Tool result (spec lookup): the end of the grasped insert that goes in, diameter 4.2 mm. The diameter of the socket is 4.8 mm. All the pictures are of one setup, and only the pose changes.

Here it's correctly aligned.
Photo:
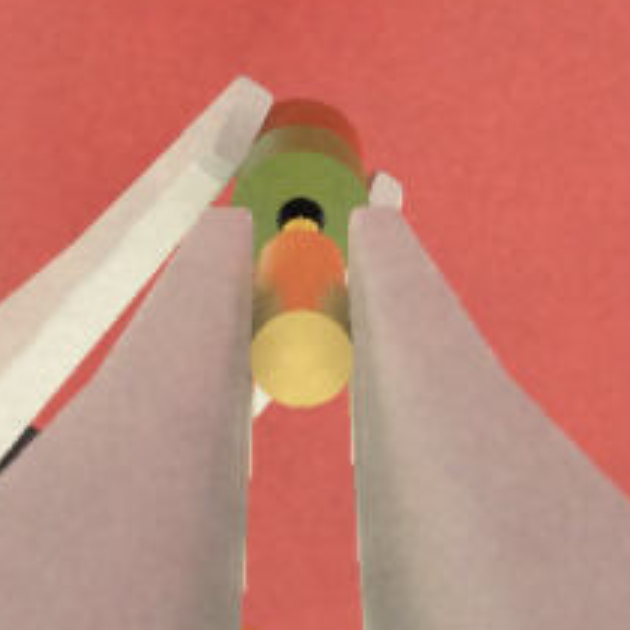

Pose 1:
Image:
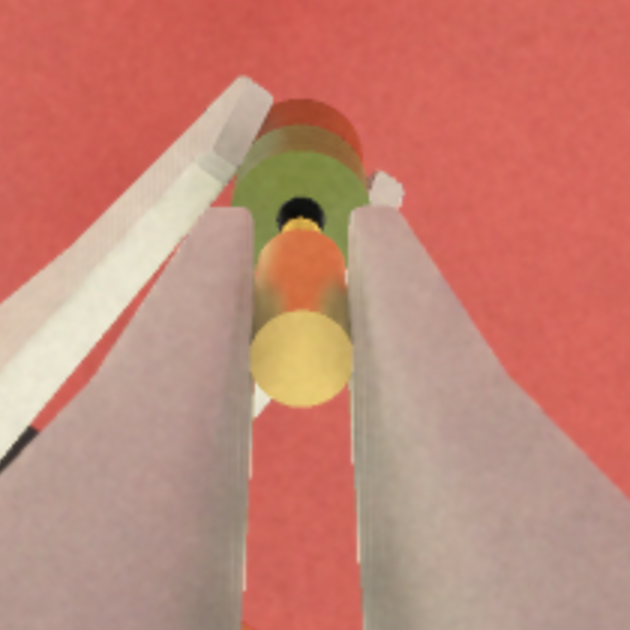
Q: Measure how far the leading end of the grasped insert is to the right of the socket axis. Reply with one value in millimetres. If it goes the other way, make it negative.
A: 0.0
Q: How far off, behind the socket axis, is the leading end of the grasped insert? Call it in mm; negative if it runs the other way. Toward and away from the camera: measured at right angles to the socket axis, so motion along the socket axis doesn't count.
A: 0.0
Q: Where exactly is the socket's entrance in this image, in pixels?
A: x=300, y=219
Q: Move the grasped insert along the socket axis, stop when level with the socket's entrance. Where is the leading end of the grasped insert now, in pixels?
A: x=301, y=219

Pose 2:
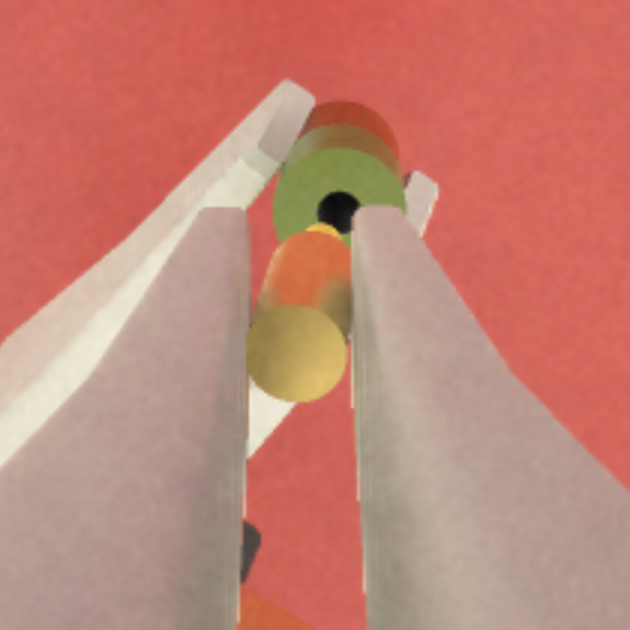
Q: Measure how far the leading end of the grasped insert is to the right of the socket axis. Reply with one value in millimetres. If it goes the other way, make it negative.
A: -1.8
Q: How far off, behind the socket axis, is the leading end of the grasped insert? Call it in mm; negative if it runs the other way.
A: -1.3
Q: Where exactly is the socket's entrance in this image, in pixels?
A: x=339, y=212
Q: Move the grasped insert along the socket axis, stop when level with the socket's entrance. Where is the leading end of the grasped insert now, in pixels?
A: x=323, y=201

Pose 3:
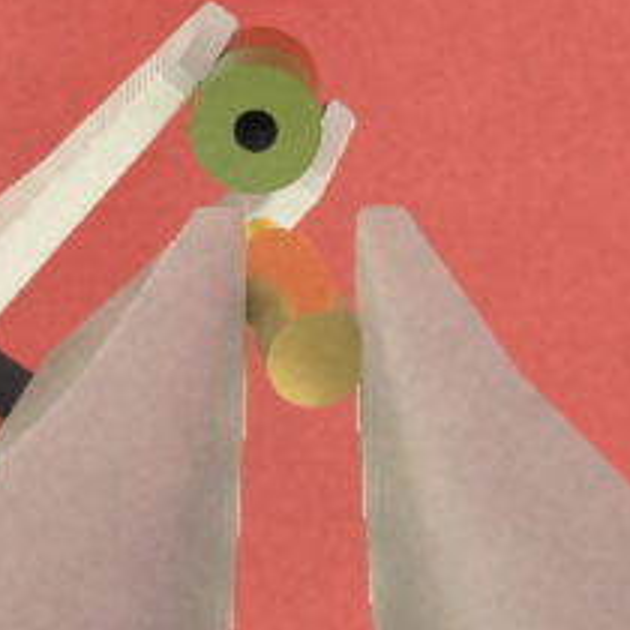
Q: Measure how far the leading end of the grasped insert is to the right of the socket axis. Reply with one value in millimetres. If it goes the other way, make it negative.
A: 1.6
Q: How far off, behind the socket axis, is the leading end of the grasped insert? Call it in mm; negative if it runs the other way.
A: 5.7
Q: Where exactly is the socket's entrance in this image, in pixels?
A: x=255, y=130
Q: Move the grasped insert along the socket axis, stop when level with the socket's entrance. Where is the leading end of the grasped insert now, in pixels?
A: x=264, y=179

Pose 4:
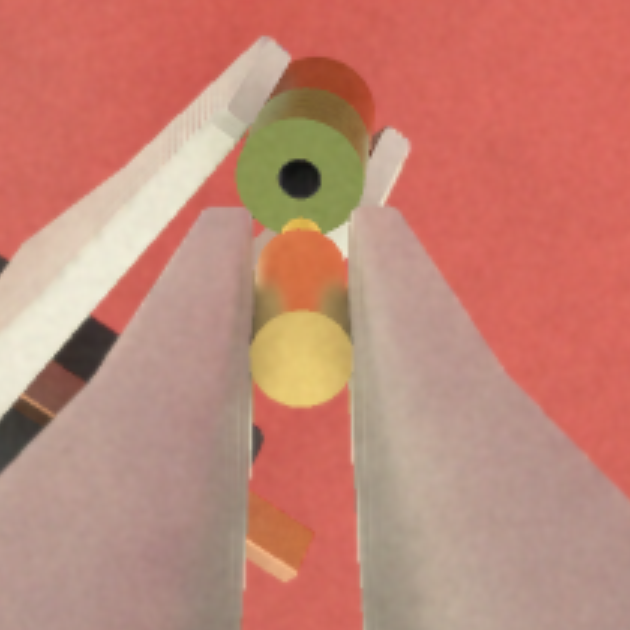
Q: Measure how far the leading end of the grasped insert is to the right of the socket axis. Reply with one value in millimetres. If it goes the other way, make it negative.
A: 1.7
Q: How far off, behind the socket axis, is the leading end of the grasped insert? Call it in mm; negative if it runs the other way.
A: -3.2
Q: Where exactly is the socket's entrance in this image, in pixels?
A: x=299, y=179
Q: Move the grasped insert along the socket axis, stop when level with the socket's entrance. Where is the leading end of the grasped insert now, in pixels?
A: x=320, y=158
